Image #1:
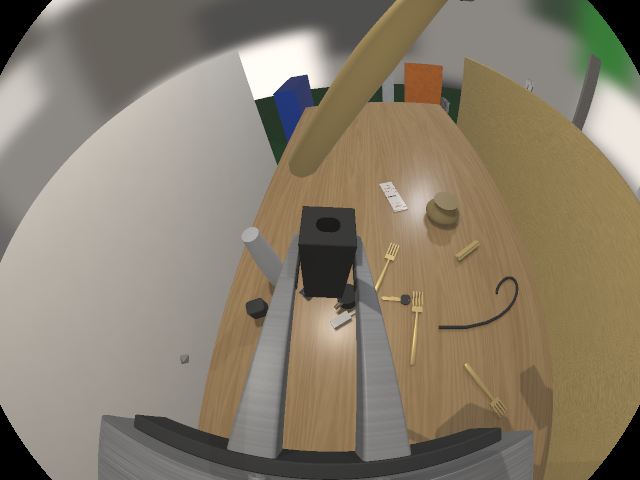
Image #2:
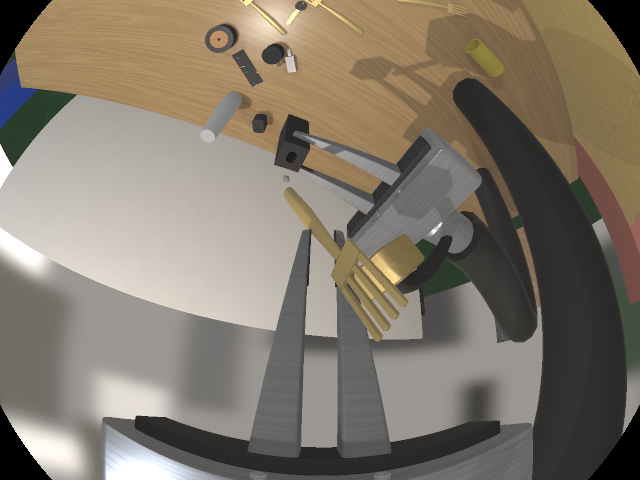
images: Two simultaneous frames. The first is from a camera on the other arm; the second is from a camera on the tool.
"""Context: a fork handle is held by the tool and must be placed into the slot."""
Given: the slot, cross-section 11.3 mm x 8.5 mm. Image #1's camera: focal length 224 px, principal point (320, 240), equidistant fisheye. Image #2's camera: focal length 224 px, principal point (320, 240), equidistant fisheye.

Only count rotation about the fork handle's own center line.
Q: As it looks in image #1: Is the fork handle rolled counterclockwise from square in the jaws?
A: no
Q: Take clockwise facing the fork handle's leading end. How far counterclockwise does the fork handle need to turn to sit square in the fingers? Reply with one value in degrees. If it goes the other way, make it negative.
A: -20
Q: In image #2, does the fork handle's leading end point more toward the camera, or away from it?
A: away
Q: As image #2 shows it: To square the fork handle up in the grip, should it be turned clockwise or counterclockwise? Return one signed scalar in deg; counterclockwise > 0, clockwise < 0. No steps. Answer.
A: 20
